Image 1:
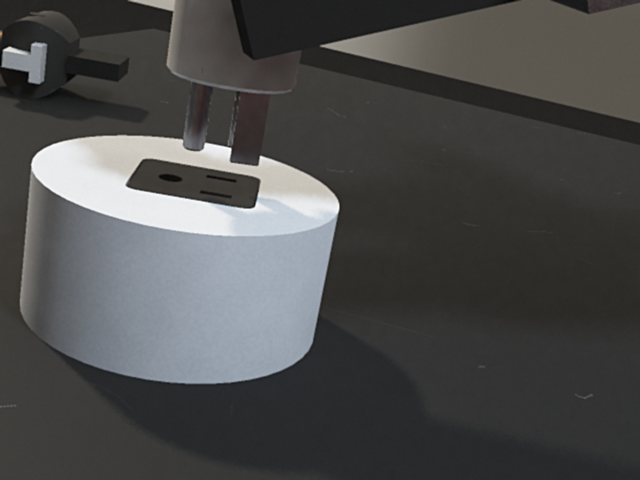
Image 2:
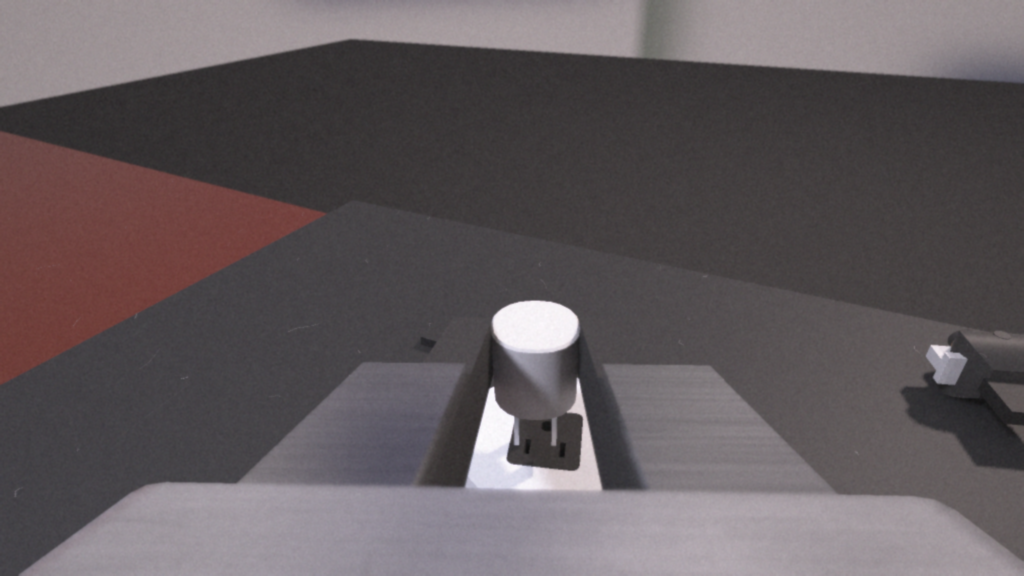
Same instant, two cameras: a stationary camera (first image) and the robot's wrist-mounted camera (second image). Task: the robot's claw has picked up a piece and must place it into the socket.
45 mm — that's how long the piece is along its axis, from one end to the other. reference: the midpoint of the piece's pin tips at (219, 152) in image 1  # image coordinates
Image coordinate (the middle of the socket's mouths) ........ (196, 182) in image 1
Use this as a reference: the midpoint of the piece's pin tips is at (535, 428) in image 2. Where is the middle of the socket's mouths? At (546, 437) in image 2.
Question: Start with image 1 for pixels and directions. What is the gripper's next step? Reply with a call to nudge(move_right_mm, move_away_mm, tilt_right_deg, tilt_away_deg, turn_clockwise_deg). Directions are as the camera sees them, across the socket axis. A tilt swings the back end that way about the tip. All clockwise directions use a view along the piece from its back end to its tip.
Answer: nudge(-4.2, 3.7, 0, 0, 7)
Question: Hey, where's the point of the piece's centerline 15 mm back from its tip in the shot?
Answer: (229, 86)
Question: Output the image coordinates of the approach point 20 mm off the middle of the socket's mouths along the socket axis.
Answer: (208, 96)
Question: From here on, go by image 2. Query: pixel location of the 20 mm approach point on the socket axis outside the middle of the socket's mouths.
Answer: (546, 396)
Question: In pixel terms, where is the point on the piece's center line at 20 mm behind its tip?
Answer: (535, 385)
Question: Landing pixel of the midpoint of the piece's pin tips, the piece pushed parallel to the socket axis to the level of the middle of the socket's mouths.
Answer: (535, 445)
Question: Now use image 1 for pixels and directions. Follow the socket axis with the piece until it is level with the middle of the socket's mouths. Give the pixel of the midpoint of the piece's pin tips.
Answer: (214, 190)
